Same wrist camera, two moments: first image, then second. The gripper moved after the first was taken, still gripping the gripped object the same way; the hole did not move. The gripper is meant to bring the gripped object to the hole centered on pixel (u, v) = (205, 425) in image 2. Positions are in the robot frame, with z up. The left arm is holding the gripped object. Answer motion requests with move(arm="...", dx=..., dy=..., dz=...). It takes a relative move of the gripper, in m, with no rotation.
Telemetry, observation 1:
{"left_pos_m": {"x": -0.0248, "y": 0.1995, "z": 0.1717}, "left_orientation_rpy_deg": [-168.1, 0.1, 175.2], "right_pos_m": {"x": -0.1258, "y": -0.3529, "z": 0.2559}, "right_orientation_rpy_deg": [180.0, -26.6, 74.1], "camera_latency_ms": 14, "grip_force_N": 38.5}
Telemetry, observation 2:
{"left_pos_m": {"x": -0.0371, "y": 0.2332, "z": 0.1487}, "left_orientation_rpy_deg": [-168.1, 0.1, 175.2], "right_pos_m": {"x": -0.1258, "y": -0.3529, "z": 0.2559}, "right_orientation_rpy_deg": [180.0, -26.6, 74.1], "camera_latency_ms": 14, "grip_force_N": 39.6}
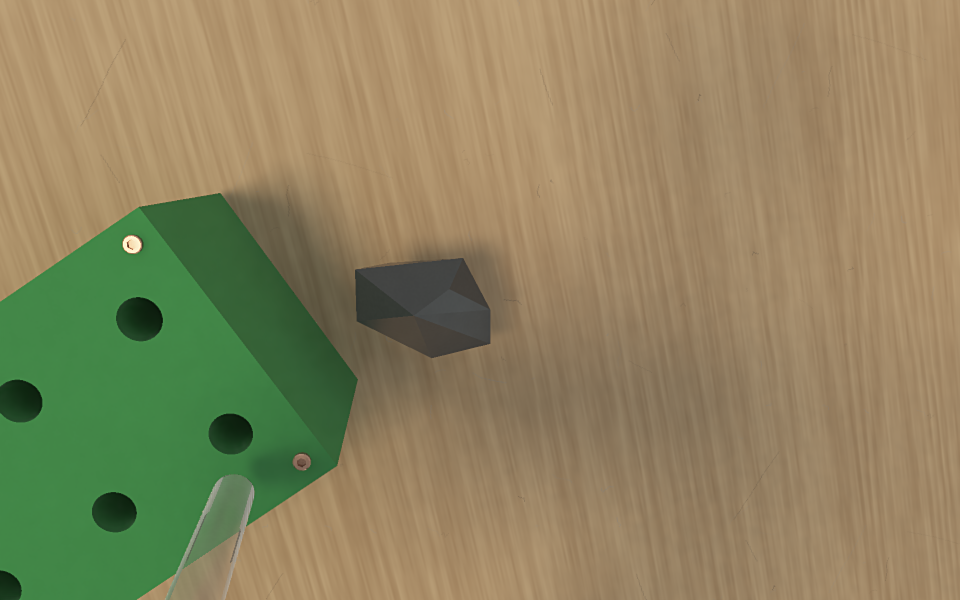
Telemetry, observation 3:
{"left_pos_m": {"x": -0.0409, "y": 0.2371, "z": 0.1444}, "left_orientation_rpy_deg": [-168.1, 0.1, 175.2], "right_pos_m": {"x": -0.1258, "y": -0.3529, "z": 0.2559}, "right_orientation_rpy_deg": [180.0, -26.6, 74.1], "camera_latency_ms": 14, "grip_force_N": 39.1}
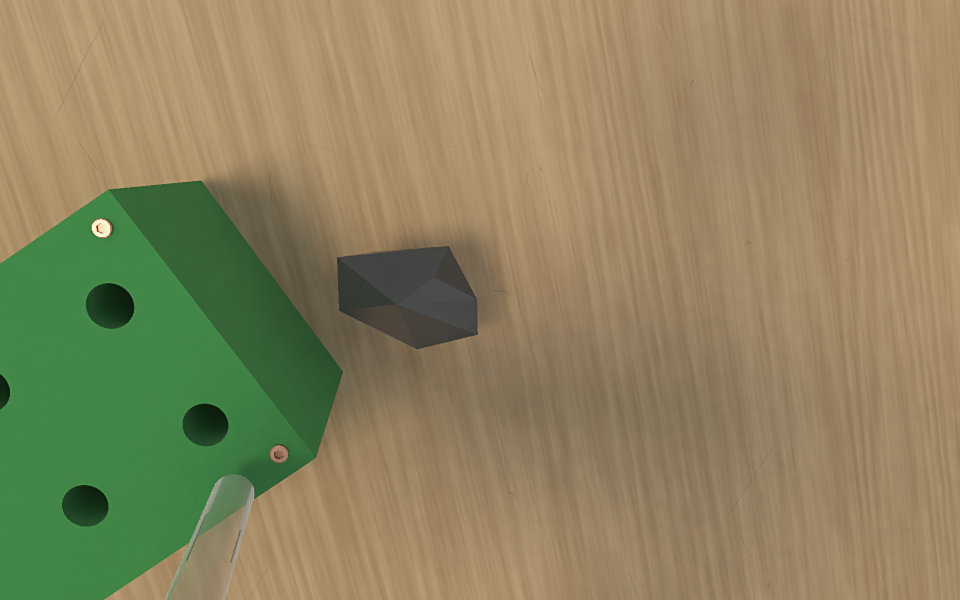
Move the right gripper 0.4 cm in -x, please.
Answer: move(arm="right", dx=-0.0040, dy=0.0000, dz=0.0000)
